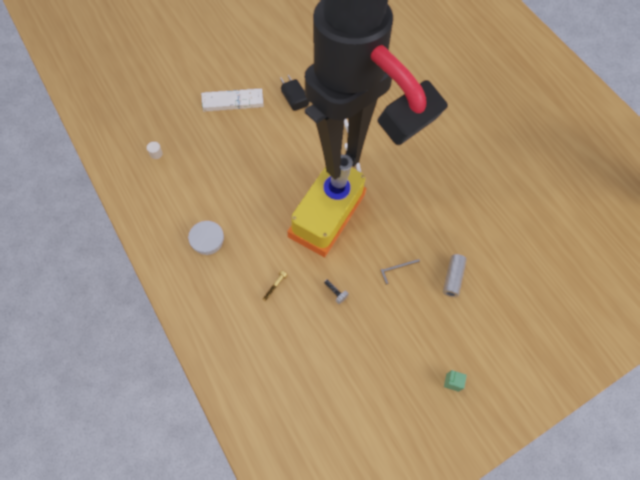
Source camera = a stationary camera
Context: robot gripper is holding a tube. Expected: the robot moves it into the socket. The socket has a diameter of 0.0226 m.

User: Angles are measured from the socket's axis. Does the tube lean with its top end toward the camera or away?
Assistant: toward
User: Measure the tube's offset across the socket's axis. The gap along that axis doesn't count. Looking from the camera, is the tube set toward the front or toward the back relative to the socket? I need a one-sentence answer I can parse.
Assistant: It is set toward the back.
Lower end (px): (338, 180)
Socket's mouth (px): (337, 186)
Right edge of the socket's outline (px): (345, 187)
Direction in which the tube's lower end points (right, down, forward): [-0.07, 0.28, 0.96]
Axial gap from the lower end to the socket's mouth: 0.8 cm
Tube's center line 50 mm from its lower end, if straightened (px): (342, 158)
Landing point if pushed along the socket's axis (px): (338, 183)
